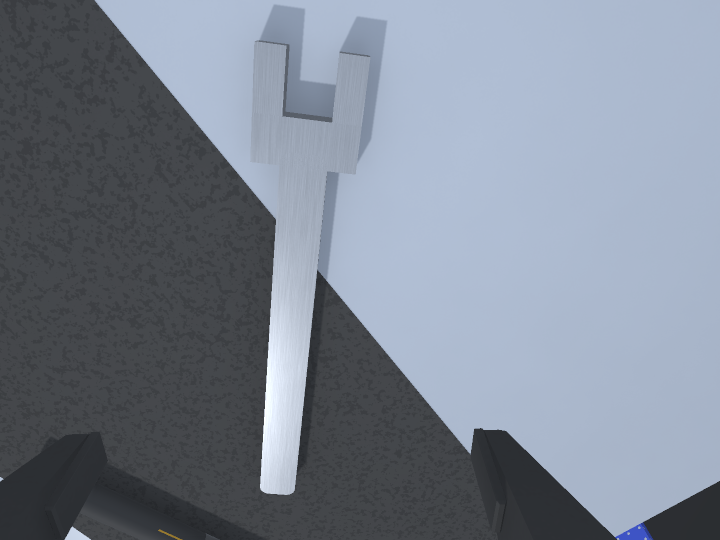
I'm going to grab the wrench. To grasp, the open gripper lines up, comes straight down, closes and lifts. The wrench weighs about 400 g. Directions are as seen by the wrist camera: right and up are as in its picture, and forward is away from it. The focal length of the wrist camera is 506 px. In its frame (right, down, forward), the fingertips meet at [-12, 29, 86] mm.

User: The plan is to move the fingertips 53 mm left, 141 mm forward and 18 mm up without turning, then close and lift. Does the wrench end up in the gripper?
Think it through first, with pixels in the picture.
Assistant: Open fingertips: [145, 294] and [284, 294]
Their height above the table: 4 mm
Way in: a finger hits the wrench at [283, 294].
Answer: No.

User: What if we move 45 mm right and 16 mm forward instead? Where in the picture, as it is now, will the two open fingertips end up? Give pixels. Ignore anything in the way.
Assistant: [369, 417] and [674, 414]

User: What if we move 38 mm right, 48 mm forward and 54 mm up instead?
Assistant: [341, 178] and [574, 178]

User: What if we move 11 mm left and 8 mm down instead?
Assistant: [38, 495] and [406, 490]

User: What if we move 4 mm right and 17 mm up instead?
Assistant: [131, 347] and [497, 344]
